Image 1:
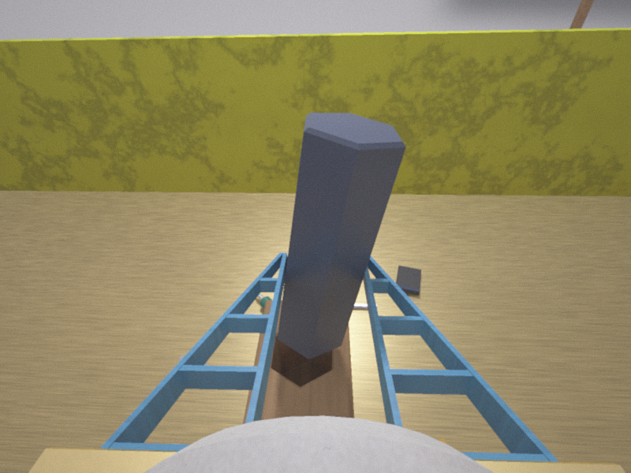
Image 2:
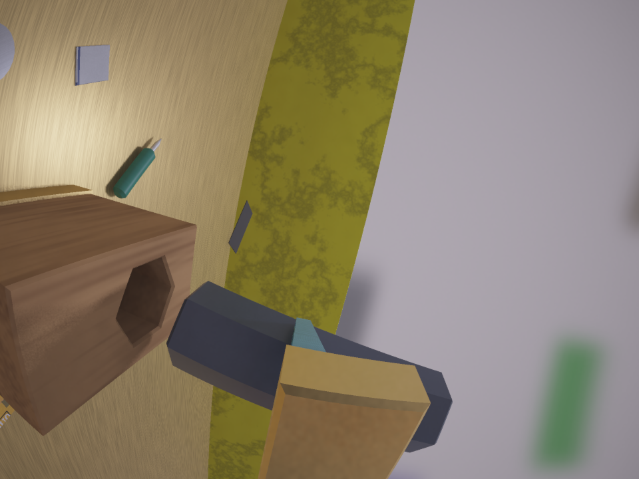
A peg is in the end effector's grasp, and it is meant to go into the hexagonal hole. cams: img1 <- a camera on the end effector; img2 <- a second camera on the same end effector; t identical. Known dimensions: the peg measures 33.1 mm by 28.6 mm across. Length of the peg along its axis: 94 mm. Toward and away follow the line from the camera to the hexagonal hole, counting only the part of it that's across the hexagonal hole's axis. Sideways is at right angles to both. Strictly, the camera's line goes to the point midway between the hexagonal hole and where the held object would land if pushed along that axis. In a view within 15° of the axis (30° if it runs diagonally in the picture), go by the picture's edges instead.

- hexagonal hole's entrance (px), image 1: (302, 351)
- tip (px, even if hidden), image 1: (309, 328)
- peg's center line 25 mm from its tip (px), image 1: (317, 291)
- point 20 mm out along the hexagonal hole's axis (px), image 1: (300, 328)
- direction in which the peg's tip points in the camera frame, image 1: [-0.14, 0.81, 0.57]
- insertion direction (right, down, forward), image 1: [0.02, 0.76, 0.65]
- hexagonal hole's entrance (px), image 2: (148, 301)
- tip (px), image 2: (186, 322)
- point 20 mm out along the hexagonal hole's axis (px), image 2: (195, 320)
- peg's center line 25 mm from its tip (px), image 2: (251, 352)
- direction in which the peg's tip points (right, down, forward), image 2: [-0.92, -0.38, 0.00]
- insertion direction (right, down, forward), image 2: [-0.96, -0.25, 0.13]
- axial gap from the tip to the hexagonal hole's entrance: 15 mm
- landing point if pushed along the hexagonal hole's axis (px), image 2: (152, 307)
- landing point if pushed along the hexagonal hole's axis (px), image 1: (310, 345)

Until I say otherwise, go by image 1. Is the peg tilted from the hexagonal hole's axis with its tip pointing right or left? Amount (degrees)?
10° left

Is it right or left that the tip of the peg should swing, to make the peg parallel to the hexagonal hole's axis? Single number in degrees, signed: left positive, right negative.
-10

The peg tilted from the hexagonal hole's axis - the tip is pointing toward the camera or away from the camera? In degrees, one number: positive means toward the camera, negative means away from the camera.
4

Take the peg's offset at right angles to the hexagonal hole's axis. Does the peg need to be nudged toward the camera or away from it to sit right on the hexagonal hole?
Toward it

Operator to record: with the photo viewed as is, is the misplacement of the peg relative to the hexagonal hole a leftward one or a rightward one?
Rightward

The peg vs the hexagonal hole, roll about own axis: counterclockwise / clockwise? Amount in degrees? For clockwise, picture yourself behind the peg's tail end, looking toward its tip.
1° counterclockwise

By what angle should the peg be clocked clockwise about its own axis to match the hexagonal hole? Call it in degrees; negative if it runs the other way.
1

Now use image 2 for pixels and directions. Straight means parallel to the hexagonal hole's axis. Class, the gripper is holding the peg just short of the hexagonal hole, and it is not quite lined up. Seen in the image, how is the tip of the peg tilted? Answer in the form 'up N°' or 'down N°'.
up 5°

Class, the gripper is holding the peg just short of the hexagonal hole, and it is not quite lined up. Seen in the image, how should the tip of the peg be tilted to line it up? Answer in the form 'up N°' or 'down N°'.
down 5°
